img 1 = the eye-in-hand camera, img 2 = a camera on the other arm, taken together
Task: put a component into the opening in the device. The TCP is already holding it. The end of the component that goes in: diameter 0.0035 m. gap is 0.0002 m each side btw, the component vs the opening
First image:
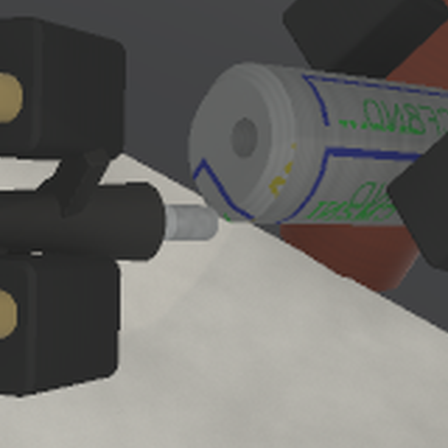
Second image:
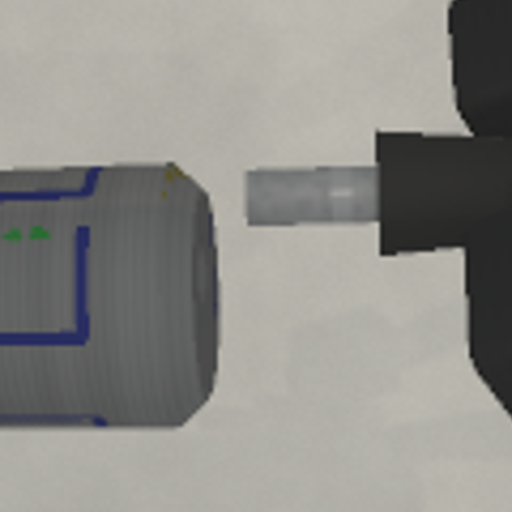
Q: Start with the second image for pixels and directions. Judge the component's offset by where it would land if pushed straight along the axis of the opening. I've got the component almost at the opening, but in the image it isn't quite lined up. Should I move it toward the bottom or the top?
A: bottom
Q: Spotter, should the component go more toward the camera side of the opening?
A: Yes
